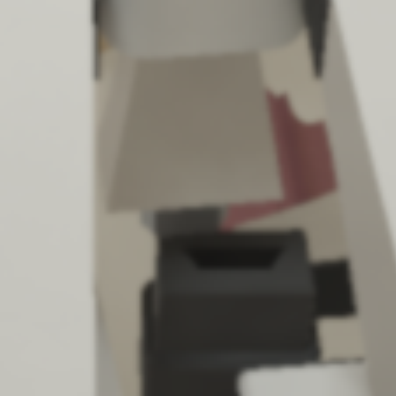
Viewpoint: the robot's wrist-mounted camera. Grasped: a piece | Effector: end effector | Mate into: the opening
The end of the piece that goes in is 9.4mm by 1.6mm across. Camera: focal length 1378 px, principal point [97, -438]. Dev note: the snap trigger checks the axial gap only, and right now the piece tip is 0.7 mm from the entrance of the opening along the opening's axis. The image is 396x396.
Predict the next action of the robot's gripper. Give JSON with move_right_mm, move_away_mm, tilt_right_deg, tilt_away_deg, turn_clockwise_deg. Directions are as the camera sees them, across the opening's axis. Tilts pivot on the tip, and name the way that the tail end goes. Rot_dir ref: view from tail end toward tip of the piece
{"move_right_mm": 5.3, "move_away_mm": -2.4, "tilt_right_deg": 0, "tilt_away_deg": -2, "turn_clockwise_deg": 5}
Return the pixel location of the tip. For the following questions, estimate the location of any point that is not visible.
[185, 227]
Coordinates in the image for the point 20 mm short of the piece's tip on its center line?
[190, 94]
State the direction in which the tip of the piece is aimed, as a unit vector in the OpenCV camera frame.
[0.00, 0.88, 0.47]
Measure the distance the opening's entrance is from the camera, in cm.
16.1 cm
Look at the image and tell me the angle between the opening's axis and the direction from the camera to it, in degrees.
33.9
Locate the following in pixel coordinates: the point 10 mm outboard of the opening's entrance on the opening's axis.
[238, 196]
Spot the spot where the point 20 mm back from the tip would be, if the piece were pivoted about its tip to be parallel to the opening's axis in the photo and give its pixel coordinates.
[191, 99]
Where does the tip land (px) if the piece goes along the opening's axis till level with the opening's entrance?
[185, 231]
